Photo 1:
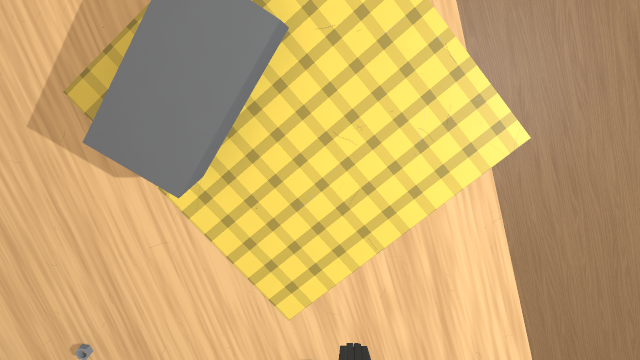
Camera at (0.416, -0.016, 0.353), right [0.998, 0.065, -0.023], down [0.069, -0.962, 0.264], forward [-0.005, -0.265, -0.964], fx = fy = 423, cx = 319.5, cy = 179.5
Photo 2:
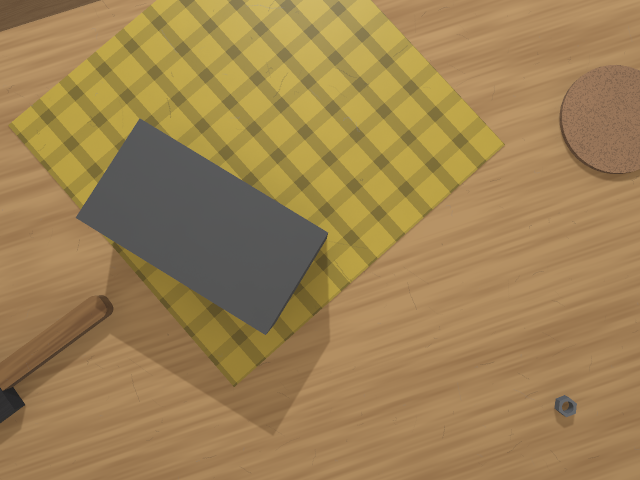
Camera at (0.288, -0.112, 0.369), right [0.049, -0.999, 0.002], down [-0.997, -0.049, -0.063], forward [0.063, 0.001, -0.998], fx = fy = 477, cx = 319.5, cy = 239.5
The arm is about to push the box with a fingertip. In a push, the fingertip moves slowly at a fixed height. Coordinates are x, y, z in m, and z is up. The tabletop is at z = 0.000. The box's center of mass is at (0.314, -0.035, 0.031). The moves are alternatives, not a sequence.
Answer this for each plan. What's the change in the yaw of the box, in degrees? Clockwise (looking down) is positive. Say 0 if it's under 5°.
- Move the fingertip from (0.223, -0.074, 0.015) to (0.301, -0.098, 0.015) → -33
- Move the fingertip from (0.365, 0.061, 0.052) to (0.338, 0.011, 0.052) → 0
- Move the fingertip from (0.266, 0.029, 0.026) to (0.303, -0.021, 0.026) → 0
